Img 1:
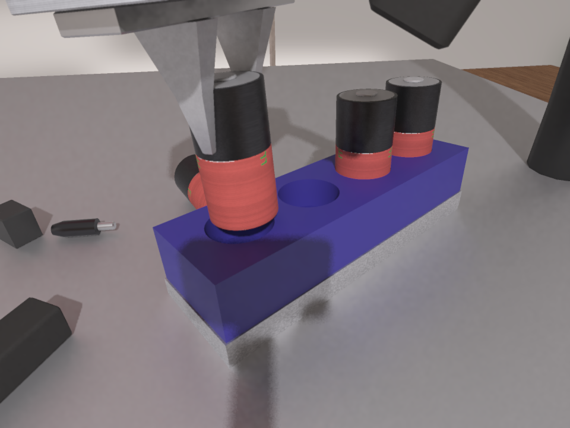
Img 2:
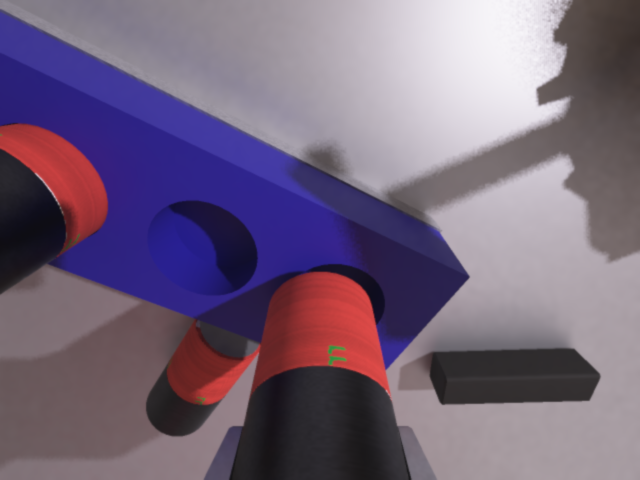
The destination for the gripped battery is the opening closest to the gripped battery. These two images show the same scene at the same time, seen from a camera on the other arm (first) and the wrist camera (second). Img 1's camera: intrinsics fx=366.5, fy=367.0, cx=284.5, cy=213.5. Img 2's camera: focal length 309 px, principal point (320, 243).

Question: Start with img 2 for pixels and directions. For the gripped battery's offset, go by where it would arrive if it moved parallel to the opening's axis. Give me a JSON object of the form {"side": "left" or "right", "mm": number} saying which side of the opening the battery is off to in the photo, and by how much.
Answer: {"side": "left", "mm": 4.6}
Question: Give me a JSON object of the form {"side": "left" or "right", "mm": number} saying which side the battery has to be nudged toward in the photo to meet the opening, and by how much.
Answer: {"side": "right", "mm": 4.6}
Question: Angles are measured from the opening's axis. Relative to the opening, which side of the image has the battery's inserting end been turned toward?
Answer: Left
